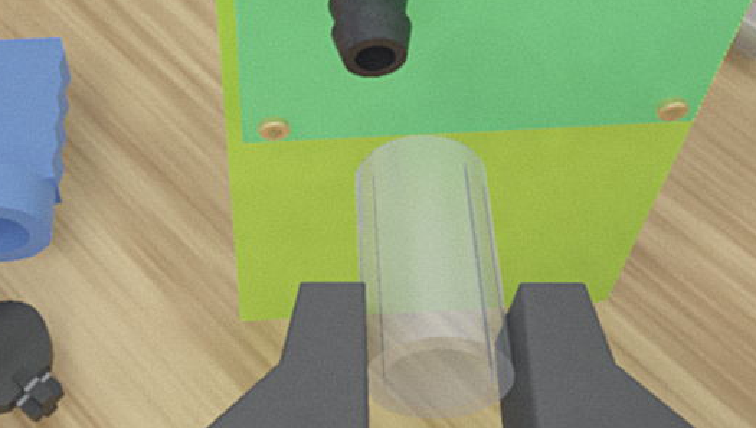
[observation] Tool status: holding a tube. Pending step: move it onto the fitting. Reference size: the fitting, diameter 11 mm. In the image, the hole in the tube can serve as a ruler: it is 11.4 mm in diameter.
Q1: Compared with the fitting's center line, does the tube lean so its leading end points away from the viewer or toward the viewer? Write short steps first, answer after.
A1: If it were straight, the tube would be seen about 59° from end-on
It's seen about 49° from end-on
Its back end leans 59 - 49 = 10° toward the viewer, so its leading end points away from the viewer
=> Away
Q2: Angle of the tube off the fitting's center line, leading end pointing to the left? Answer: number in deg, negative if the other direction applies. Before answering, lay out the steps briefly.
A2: Leading end at [420, 178]
20 mm back along its center line: [432, 316]
If it were straight, that would be at [442, 330]
The difference has a component of 8.2 px to the left
At about 9.13 px/mm, that's 8.2 / 9.13 = 0.9 mm
Its back end leans asin(0.9 / 20) = 3° that way, so its leading end points to the right
=> -3
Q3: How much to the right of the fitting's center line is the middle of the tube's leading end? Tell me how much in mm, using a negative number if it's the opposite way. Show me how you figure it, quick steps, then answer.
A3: Leading end at [420, 178], fitting at [375, 58]
Gap along the axis ≈ 19.6 mm
Pushed straight on, it lands at [401, 51]
Its miss has a component of 27.0 px to the right
Scale that way ≈ 7.62 px/mm
Offset = 27.0 / 7.62 = 3.5 mm
=> +3.5
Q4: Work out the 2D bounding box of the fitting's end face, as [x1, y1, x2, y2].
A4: [342, 37, 407, 78]
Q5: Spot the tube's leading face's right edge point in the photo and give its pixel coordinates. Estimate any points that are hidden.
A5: [484, 171]
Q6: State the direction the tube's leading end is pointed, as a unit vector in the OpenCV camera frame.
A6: [0.01, -0.69, 0.72]
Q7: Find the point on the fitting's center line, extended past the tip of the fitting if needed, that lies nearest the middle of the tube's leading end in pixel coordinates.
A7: [391, 185]
